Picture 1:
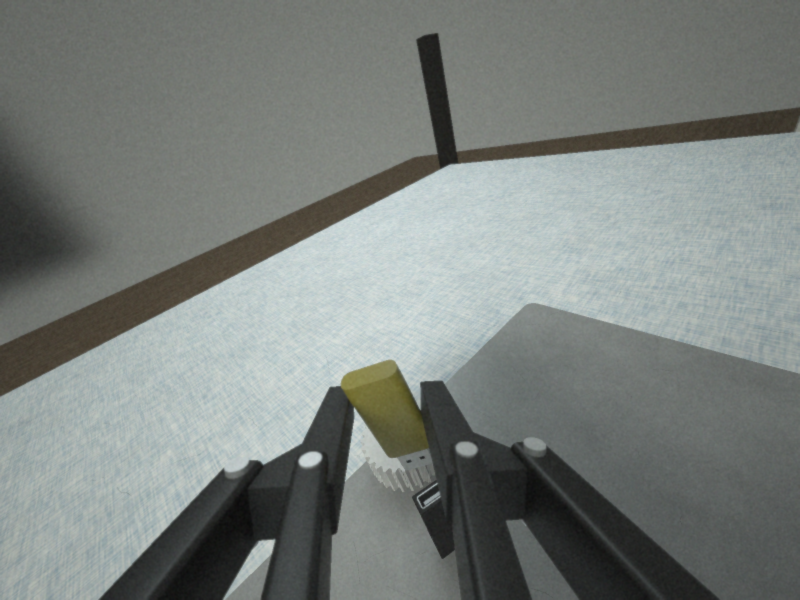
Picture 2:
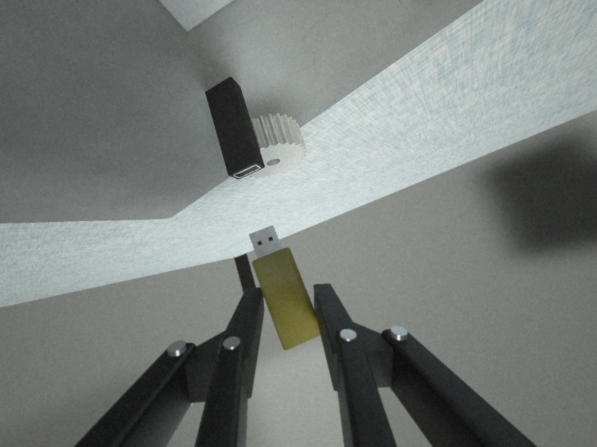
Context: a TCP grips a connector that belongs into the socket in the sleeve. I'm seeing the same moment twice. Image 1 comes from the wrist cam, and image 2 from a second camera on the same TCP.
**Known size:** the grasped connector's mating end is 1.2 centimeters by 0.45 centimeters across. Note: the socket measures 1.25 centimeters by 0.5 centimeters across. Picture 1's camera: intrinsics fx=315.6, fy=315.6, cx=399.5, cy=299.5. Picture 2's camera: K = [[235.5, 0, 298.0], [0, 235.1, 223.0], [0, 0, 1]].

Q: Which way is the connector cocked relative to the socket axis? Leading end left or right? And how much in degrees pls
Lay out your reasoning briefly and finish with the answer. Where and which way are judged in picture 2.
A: Leading end at (261, 230)
50 mm back along its center line: (301, 336)
If it were straight, that would be at (293, 338)
The difference has a component of 9.0 px right
At about 2.33 px/mm, that's 9.0 / 2.33 = 3.9 mm
Its rear end leans asin(3.9 / 50) = 4° that way, so its leading end points left
=> 4° left

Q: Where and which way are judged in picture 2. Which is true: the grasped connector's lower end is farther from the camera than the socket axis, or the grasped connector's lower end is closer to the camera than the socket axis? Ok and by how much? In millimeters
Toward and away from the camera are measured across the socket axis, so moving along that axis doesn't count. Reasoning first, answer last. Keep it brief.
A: Picture 2: leading end at (261, 230), socket at (247, 171)
Picture 1: leading end at (419, 461), socket at (432, 494)
Let g be the gap along the axis, d the offset away from picture 2's camera, and s the offset to the right in picture 2
s ≈ -1.3 mm
In picture 2 it looks 27.4 mm out along the axis: 0.91 g + 0.4 d = 27.4
In picture 1 it looks 11.8 mm out along the axis: 0.46 g + 0.84 d + 0.27 s = 11.8
Solving: g = 31.3 mm, d = -2.7 mm
=> 2.7 mm closer

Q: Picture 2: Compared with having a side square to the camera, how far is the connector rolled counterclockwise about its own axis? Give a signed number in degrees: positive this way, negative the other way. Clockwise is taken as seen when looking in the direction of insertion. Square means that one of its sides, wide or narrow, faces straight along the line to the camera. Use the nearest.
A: 3

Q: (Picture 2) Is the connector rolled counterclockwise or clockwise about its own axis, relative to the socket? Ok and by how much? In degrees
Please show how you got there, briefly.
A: Across its leading end, its midline runs from (249, 235) to (273, 225)
Matched to the socket, that would run from (251, 235) to (272, 225)
So it's rolled about 22° clockwise
=> 22° clockwise

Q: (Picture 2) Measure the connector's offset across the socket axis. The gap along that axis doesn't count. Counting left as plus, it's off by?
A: 1.3 mm

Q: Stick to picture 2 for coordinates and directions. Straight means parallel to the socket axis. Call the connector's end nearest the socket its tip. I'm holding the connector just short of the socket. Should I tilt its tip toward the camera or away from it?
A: Toward the camera.

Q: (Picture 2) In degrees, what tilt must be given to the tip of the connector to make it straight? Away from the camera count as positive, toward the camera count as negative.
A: -2°
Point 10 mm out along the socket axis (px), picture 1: (427, 482)
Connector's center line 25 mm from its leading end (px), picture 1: (397, 424)
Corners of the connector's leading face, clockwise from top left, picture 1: (404, 459), (433, 451), (435, 463), (405, 471)
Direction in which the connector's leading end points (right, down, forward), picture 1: [0.33, 0.78, 0.53]
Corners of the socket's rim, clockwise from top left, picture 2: (233, 175), (255, 165), (260, 168), (239, 177)
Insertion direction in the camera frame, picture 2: [-0.30, -0.94, 0.15]
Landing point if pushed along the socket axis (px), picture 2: (243, 169)
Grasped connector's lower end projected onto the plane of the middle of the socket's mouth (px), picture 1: (435, 500)

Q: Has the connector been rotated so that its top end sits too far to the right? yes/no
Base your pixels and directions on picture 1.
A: no
